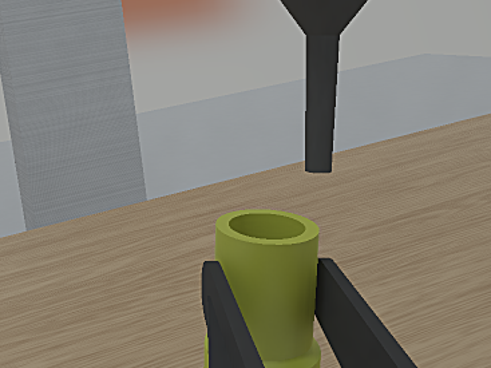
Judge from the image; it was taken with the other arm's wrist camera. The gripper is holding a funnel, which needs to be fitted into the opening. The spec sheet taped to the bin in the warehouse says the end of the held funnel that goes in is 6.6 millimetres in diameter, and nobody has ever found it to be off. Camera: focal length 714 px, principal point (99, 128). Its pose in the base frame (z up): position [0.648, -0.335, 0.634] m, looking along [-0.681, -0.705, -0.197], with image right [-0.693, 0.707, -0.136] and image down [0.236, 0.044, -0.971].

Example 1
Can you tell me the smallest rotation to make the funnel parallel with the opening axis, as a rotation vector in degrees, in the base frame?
[-4, 5, -1]

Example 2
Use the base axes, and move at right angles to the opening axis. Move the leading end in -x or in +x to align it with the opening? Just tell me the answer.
+x

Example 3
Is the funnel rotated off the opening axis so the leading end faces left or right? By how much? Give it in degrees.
Right, 1 deg

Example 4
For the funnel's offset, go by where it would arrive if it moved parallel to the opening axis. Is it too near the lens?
No

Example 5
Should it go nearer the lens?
Yes

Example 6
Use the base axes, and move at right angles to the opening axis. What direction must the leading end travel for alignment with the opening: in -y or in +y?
+y

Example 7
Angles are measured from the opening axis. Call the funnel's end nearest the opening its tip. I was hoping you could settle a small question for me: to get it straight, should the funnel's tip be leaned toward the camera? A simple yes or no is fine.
No

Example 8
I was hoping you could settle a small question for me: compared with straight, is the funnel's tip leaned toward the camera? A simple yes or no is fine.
Yes

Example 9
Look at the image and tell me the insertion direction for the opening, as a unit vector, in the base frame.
[0.07, -0.10, -0.99]

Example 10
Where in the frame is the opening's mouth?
(266, 225)

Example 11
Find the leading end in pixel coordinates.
(318, 171)

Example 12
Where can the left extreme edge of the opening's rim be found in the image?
(228, 222)

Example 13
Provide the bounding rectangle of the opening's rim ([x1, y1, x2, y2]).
[228, 213, 305, 239]

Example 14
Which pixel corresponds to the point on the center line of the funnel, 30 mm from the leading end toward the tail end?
(323, 25)

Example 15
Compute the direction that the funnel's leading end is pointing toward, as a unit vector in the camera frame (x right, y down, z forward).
[0.00, 0.99, 0.11]

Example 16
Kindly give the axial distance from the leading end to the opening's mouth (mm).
2.1 mm

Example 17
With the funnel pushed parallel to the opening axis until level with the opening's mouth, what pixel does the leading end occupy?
(317, 181)

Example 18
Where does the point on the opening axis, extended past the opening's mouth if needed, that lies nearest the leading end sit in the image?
(267, 213)

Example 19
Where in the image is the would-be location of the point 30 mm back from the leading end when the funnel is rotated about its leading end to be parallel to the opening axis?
(326, 25)
